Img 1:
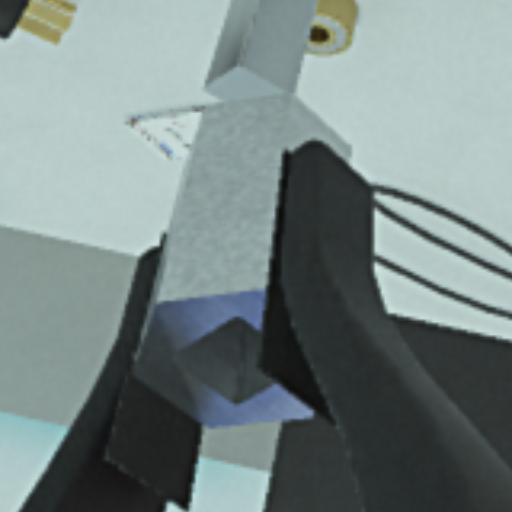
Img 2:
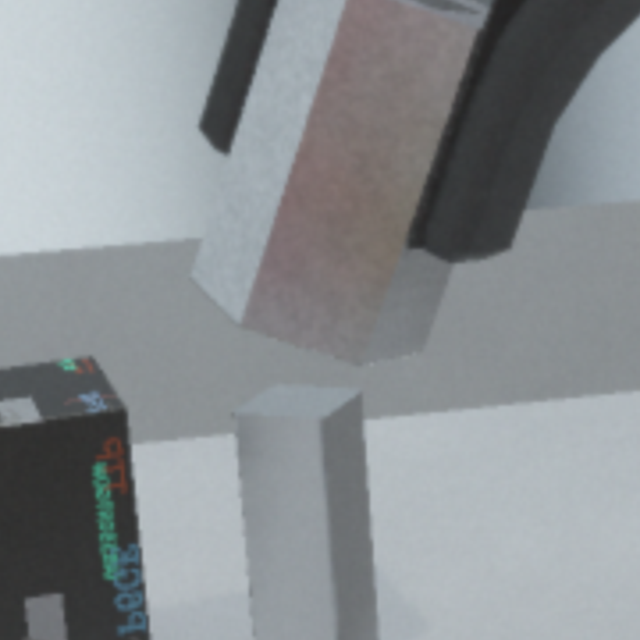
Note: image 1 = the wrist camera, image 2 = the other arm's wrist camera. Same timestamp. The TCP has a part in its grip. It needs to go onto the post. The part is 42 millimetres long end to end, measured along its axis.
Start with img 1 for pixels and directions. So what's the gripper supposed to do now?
Tilt the part's rear end 4° left and 22° farther from the camera, pivoting on its leading end. Roll it 8° counterclockwise, as seen from its rear end. Move the part 6.0 mm left and 1.8 mm farther from the camera. Then guide it straight on.
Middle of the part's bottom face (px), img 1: [266, 157]
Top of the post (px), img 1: [248, 93]
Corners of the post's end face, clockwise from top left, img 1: [201, 89], [238, 64], [296, 97], [257, 120]
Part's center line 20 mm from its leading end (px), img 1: [254, 242]
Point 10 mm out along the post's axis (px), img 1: [234, 141]
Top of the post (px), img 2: [298, 401]
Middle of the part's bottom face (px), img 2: [307, 317]
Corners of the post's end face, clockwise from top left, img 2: [230, 413], [275, 384], [364, 389], [322, 418]
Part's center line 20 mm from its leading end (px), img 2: [357, 166]
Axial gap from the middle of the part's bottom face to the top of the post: 12.4 mm
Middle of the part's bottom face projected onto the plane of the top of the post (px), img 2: [314, 413]
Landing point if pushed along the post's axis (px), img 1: [281, 96]
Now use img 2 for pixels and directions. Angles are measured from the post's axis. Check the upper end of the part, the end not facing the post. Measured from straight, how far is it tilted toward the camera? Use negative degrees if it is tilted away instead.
4°
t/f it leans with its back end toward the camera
true
